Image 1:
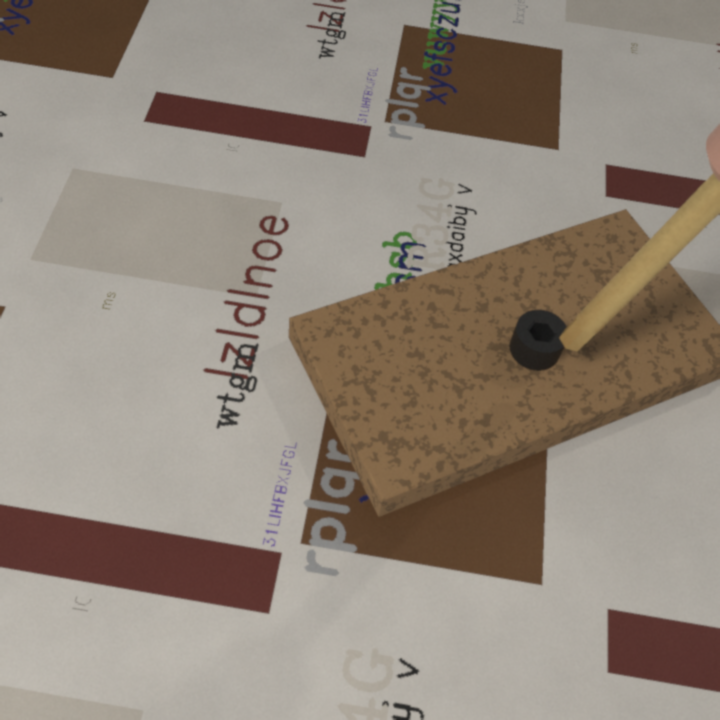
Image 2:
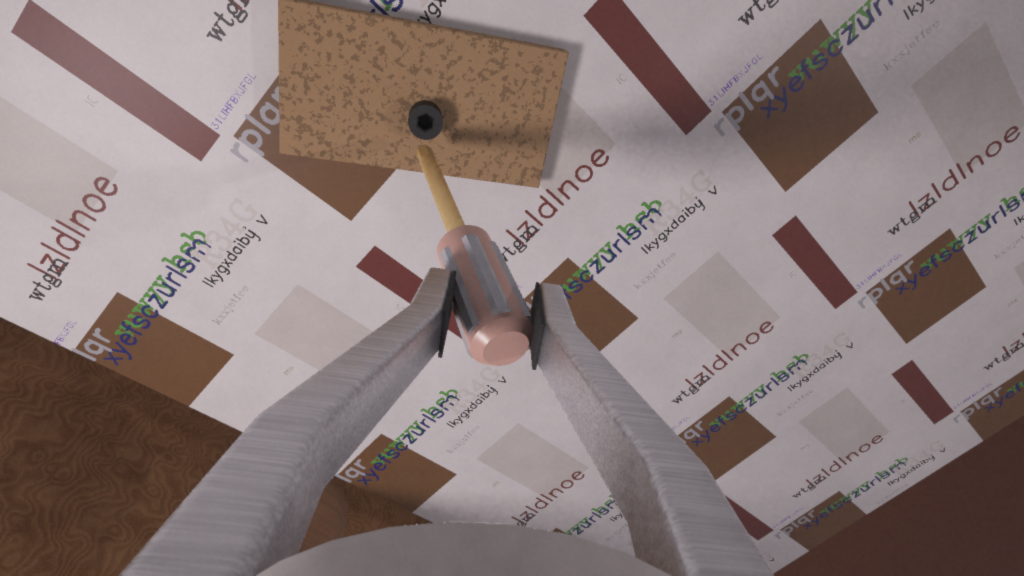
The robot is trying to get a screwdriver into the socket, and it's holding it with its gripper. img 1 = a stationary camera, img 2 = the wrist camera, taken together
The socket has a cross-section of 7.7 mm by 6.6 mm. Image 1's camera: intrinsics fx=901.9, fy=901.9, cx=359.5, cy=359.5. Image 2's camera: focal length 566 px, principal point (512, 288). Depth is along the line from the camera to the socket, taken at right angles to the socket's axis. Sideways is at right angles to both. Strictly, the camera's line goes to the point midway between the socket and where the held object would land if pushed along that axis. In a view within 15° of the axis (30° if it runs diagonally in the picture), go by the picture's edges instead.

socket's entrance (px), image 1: (542, 330)
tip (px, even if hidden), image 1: (570, 341)
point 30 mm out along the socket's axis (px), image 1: (569, 266)
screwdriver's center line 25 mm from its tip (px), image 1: (617, 293)
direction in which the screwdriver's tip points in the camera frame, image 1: [-0.31, 0.49, 0.81]
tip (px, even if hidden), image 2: (423, 151)
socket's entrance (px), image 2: (425, 122)
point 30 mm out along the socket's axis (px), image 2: (426, 141)
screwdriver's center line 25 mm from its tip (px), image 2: (435, 178)
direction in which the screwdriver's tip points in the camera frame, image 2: [-0.30, -0.63, 0.72]
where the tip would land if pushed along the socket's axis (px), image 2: (423, 145)
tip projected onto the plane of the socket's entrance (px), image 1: (562, 358)
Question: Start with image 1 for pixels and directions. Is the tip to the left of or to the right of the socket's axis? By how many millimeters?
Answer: 9 mm right
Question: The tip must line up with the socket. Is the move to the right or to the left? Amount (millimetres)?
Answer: 9 mm left
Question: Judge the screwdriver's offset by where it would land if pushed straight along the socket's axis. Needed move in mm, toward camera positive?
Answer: -7 mm
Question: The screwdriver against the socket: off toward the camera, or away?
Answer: toward the camera
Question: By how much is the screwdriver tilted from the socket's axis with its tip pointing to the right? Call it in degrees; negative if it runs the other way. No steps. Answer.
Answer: -13.6
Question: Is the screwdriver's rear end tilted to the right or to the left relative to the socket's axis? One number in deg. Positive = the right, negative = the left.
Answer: 13.6
